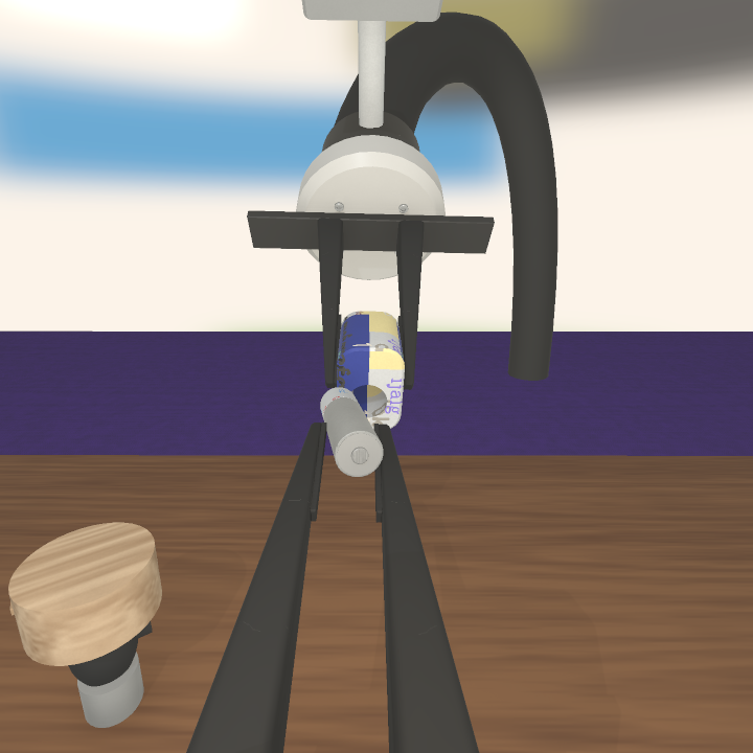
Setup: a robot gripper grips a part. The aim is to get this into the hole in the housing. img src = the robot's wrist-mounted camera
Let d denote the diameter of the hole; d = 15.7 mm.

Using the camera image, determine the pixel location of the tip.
(338, 404)
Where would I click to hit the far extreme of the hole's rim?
(366, 417)
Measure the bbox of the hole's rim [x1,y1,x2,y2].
[348, 385, 387, 417]
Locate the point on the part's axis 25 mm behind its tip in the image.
(347, 425)
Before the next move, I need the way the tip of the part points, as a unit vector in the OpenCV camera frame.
[-0.17, -0.21, 0.96]
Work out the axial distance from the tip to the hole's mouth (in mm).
2.6
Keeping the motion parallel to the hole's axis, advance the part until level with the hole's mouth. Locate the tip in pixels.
(338, 400)
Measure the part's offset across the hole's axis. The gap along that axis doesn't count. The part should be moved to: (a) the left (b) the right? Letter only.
b
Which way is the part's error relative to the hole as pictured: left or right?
Left
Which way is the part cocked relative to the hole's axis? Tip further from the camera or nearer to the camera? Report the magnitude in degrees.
18° further
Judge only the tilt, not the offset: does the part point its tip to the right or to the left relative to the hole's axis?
left
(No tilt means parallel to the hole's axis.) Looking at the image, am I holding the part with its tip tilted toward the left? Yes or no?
Yes
